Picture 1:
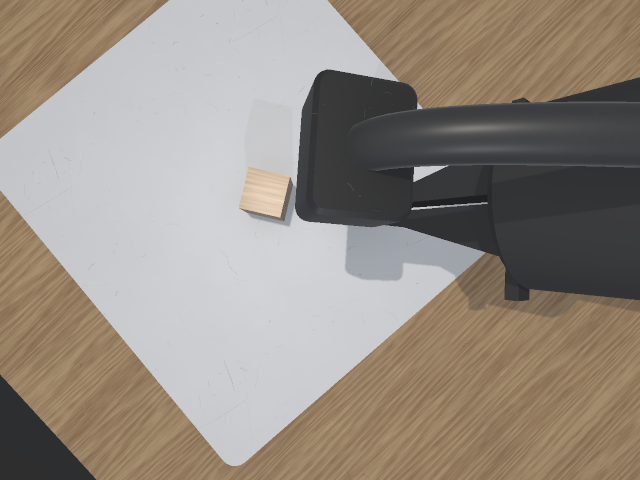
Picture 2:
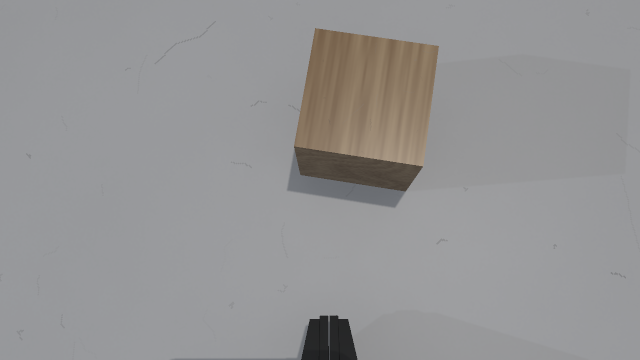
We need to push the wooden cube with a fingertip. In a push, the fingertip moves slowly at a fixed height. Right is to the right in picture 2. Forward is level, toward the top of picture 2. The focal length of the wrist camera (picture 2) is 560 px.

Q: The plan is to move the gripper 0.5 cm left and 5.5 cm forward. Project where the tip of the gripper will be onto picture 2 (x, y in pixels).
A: [309, 116]

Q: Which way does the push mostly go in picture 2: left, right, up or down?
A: up

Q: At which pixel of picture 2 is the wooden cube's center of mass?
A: [363, 115]

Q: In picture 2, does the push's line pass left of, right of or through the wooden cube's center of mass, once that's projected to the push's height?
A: Left of it

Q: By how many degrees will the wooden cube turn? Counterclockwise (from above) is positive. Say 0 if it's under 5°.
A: -45
